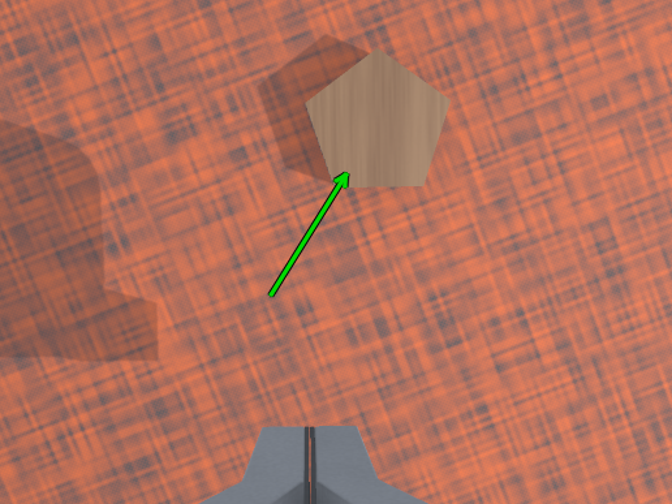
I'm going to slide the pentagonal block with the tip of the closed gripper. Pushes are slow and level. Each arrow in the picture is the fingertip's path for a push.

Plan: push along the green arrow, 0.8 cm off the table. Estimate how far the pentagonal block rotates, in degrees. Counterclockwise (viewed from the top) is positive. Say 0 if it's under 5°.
0
